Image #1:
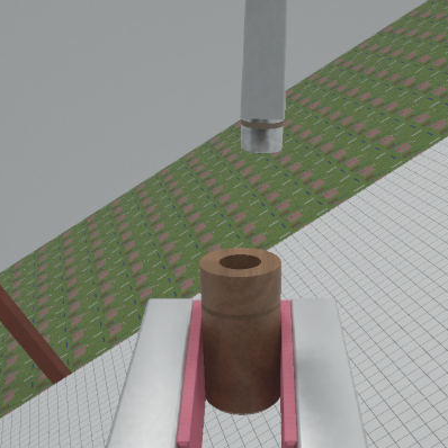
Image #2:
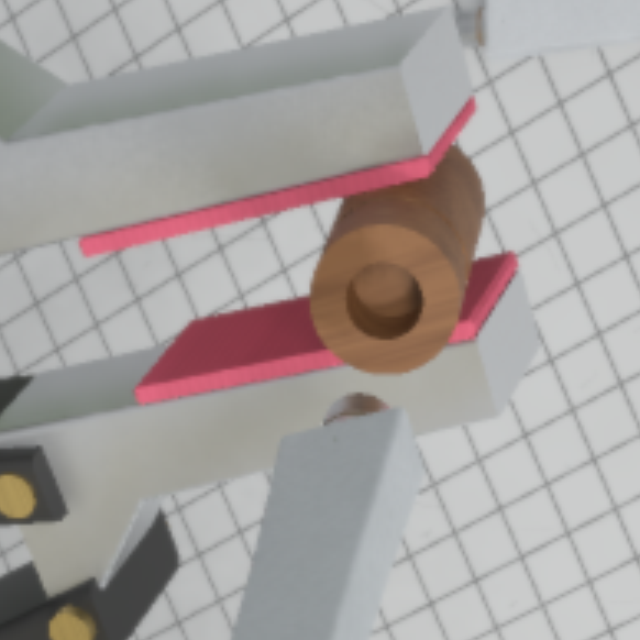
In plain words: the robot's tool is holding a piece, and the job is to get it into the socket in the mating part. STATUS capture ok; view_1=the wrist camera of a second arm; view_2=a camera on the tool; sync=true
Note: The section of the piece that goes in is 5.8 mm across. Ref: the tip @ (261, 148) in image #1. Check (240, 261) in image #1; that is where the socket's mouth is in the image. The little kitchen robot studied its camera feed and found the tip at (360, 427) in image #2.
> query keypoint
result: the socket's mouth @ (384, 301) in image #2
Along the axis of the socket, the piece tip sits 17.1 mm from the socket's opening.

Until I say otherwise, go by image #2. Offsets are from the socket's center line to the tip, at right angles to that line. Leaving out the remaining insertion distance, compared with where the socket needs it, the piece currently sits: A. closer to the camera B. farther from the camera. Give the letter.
B
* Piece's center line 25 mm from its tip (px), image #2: (314, 589)
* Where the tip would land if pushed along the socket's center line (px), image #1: (262, 263)
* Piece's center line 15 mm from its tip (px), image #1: (265, 32)
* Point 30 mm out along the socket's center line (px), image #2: (334, 456)
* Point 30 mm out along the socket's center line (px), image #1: (235, 48)
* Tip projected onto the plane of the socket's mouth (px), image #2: (387, 341)
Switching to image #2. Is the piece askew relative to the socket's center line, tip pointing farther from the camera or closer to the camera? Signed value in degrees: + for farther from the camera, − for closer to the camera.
-2.3
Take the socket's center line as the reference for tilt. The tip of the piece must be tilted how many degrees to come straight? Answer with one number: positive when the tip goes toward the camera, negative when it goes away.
-2.3°
